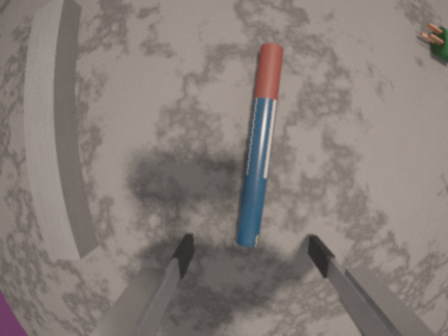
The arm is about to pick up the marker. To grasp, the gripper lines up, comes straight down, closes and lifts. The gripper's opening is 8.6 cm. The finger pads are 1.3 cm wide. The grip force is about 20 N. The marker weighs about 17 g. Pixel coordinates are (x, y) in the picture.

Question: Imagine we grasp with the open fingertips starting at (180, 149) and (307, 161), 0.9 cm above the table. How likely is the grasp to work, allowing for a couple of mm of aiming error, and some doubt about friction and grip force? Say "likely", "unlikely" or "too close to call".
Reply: too close to call
